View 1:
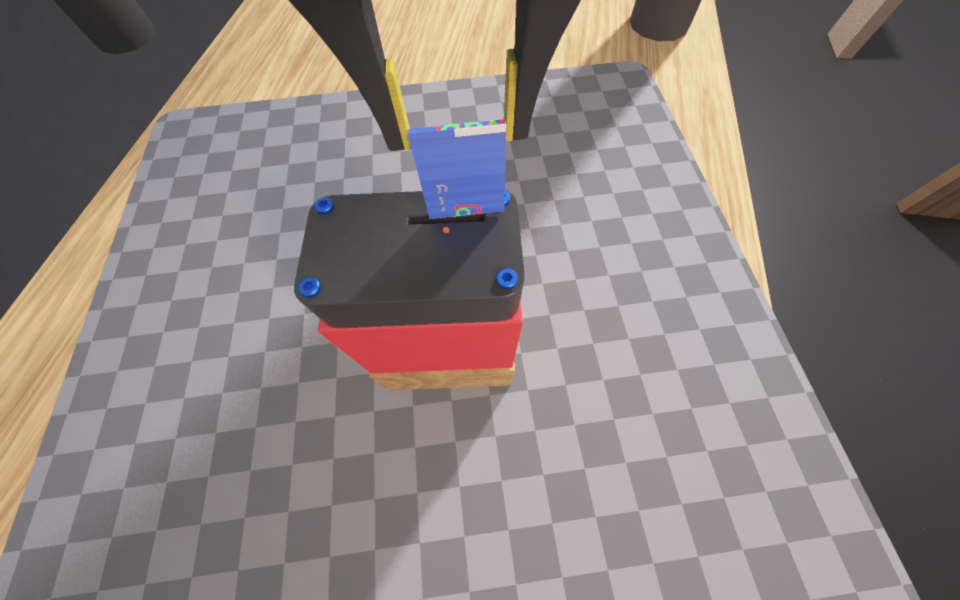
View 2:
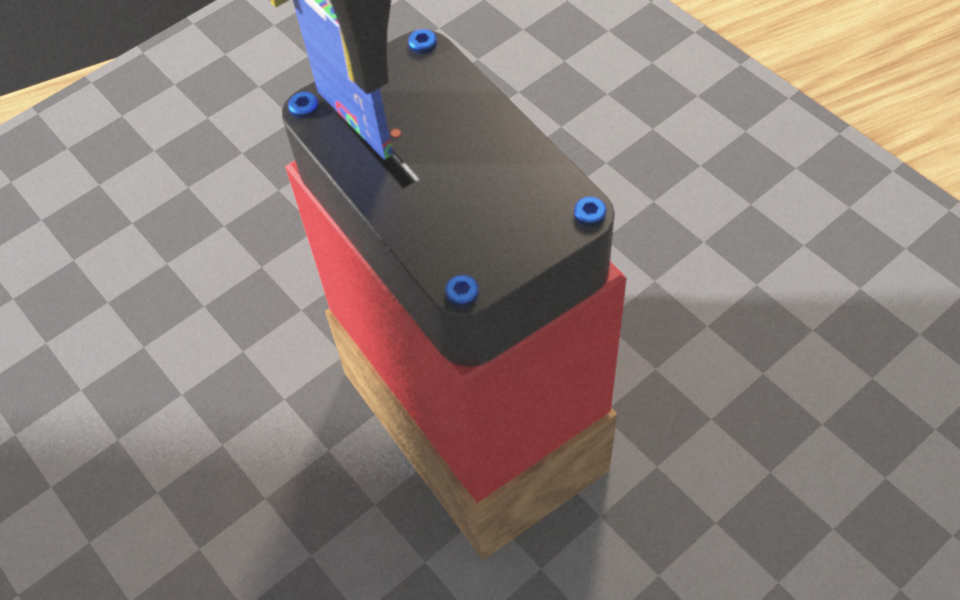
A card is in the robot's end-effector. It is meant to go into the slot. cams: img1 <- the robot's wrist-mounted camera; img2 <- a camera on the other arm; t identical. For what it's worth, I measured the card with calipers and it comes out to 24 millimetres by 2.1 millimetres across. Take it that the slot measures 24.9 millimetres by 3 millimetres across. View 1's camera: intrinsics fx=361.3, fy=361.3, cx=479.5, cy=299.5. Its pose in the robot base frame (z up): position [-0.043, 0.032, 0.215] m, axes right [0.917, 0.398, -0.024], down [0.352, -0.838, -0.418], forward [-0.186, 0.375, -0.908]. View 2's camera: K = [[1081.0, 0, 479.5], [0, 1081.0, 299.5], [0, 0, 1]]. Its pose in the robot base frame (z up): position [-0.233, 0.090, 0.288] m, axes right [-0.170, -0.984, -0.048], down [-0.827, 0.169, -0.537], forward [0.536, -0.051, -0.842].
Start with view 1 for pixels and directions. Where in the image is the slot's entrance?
[446, 218]
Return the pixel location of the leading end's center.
[466, 212]
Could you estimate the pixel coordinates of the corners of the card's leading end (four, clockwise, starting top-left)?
[429, 214], [503, 206], [504, 211], [429, 219]
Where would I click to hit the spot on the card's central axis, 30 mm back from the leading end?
[457, 133]
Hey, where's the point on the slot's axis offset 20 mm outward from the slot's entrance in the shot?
[438, 172]
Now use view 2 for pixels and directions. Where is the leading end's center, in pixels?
[354, 122]
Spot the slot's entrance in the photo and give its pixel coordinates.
[376, 145]
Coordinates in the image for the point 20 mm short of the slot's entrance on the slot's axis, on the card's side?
[362, 75]
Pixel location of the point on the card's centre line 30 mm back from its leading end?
[329, 16]
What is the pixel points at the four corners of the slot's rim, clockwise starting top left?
[338, 112], [350, 105], [415, 179], [403, 186]
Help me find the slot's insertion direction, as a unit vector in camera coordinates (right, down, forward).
[0.05, 0.54, 0.84]
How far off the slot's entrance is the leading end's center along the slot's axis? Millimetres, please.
1.3 mm
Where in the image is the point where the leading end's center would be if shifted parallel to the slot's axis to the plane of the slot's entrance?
[355, 127]
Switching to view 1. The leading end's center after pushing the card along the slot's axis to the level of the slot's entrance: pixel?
[467, 215]
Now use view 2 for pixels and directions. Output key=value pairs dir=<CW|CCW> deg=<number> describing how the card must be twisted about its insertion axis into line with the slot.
dir=CW deg=3
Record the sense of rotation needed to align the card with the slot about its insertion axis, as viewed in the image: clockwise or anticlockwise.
clockwise
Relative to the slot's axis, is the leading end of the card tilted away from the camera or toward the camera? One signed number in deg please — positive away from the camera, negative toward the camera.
+2
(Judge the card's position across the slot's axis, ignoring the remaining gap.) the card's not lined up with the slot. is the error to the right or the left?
to the left
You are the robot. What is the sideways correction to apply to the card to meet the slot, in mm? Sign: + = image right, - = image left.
+3.4 mm
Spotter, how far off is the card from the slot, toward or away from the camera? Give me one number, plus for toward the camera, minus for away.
-5.9 mm
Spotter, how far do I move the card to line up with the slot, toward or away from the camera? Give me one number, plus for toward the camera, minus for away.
+5.9 mm
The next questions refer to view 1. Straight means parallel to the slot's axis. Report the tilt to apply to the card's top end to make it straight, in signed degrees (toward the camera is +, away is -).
+2°
